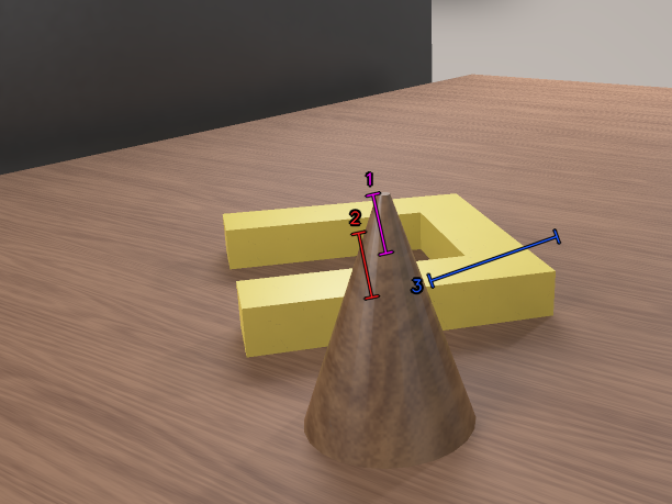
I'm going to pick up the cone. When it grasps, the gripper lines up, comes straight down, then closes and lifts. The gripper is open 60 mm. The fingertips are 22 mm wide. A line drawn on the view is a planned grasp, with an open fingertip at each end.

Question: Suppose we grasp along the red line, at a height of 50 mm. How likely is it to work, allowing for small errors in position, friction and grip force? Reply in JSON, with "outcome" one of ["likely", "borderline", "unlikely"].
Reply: {"outcome": "likely"}
